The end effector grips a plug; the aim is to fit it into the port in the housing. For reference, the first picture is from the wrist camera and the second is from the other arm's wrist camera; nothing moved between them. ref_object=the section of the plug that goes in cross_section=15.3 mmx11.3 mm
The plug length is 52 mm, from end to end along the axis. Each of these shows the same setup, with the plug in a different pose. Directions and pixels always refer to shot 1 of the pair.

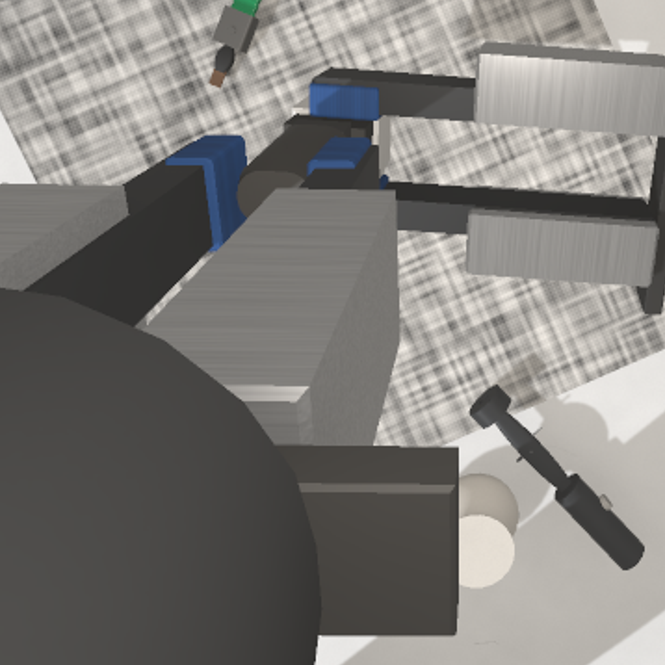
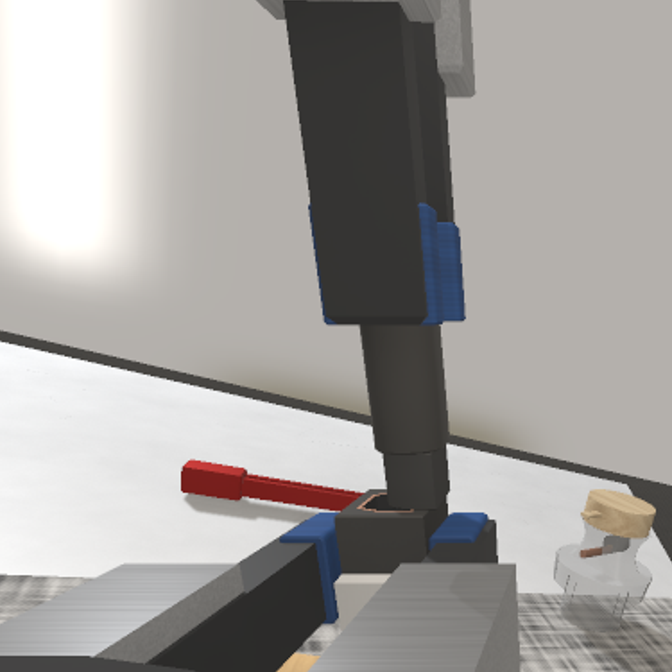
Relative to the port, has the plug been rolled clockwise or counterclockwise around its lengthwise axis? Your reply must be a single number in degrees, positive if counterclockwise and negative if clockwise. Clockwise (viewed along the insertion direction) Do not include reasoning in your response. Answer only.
0

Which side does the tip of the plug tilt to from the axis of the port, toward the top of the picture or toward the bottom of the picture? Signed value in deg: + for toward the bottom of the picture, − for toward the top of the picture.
0

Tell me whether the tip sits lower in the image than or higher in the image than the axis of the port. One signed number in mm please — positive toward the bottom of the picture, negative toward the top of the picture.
-6.2

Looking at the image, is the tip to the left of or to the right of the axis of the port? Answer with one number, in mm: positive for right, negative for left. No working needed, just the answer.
0.8

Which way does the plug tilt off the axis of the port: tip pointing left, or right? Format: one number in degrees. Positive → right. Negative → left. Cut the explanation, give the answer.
-1

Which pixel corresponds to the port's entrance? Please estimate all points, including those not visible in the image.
(324, 159)

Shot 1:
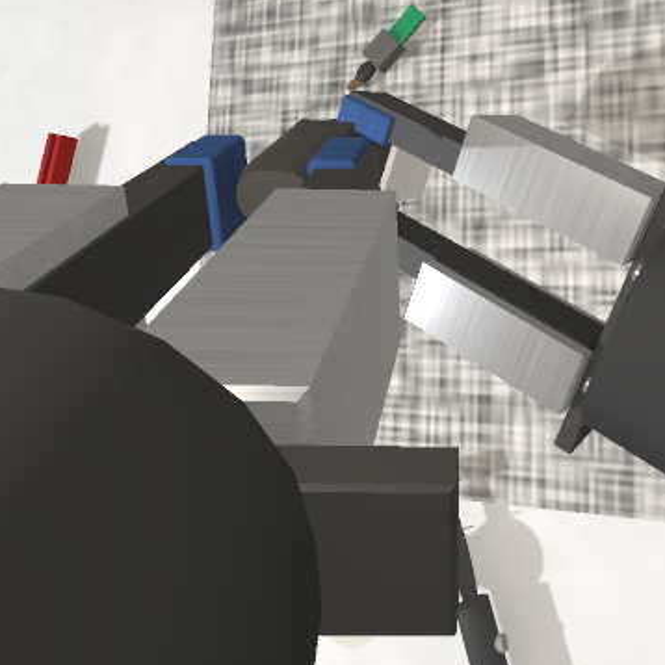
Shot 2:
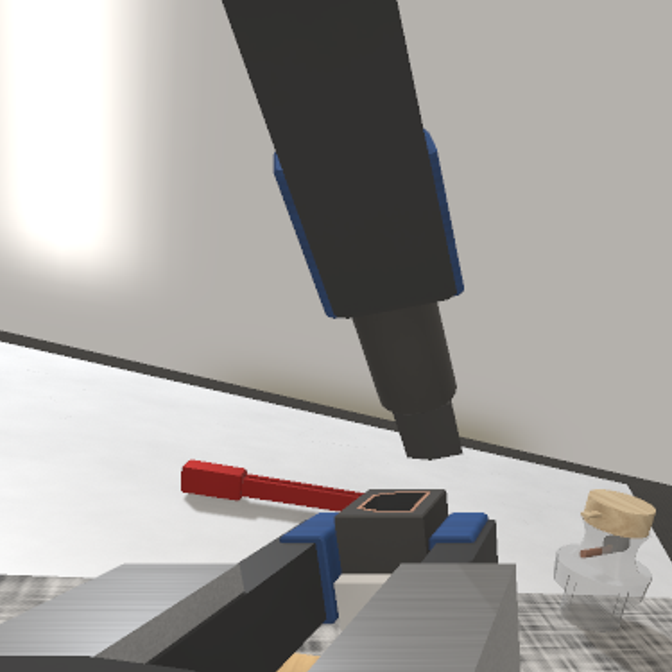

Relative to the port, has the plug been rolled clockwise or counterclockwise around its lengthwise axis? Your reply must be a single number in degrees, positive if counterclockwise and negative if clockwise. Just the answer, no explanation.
15

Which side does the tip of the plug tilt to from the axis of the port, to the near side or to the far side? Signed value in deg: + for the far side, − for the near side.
25

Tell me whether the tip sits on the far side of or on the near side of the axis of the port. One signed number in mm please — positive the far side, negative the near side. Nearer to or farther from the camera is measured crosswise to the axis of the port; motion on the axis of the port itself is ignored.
-14.8

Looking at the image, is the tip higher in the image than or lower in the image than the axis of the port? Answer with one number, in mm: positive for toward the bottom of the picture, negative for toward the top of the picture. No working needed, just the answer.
-7.0

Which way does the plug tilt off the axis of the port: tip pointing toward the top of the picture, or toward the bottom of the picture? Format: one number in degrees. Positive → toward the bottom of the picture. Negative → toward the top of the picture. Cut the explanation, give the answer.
-14

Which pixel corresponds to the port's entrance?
(329, 162)

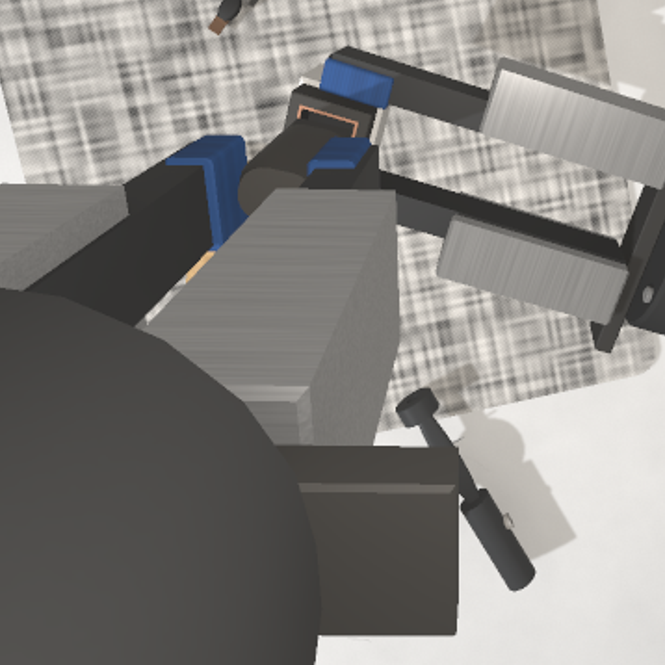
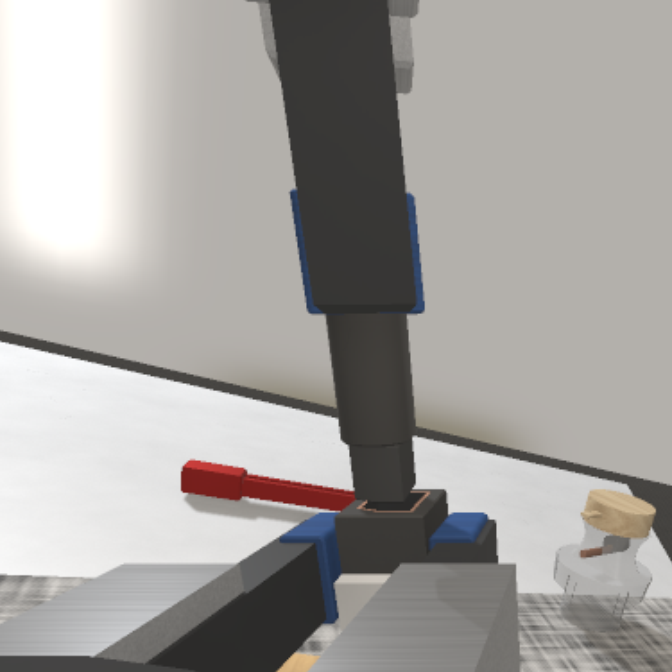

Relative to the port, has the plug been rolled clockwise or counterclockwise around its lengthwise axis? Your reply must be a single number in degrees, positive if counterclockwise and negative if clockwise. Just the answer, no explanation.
4

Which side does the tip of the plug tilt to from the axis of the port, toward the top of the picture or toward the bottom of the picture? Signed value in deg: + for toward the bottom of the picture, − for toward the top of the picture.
1

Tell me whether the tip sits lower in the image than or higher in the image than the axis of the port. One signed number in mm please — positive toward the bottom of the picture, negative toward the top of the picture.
1.6

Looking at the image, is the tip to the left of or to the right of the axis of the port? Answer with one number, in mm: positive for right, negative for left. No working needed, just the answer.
-0.3

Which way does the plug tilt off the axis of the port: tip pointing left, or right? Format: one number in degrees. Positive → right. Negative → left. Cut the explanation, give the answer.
-2

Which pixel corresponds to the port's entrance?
(324, 134)
